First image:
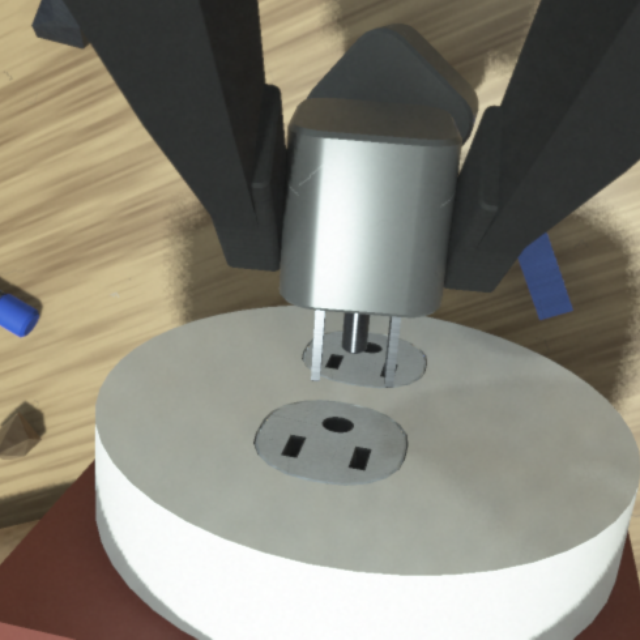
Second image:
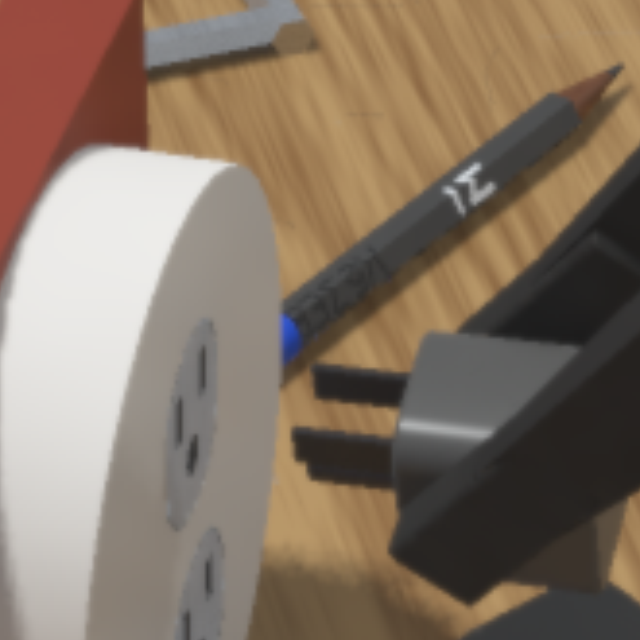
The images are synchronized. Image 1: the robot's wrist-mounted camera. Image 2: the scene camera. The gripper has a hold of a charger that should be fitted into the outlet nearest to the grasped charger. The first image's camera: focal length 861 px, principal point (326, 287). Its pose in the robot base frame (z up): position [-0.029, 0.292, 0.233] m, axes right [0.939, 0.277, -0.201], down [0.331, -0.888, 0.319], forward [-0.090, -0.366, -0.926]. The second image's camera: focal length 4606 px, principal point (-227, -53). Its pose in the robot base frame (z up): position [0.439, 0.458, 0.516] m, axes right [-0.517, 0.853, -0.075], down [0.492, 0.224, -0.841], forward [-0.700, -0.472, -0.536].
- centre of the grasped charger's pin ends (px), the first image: (353, 363)
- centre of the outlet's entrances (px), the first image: (332, 438)
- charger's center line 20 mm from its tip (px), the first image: (362, 260)
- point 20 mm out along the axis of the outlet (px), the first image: (341, 343)
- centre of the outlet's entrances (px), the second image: (191, 424)
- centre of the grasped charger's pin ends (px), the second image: (306, 436)
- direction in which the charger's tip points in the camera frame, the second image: [-0.94, -0.08, 0.34]
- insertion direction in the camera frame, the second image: [-0.94, -0.12, 0.32]
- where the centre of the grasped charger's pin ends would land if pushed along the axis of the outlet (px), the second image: (185, 417)
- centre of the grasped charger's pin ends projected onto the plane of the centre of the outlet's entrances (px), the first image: (343, 450)
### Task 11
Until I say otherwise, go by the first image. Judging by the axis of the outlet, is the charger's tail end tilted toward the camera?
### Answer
yes
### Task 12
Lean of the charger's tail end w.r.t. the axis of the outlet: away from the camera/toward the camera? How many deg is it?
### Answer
2.4 deg toward
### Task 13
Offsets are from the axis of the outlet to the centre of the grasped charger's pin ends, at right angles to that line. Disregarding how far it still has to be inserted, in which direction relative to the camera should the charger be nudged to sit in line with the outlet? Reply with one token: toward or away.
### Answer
away
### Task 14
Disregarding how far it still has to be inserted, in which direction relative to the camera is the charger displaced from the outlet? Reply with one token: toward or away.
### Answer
toward
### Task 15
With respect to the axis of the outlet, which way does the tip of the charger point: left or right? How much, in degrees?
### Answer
0.8 deg right
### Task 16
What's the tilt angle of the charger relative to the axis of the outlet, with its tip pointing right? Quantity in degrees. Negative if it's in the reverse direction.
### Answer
0.8
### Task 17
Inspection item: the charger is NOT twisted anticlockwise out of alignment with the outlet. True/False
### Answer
False
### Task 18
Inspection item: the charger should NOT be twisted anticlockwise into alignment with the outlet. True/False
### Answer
True
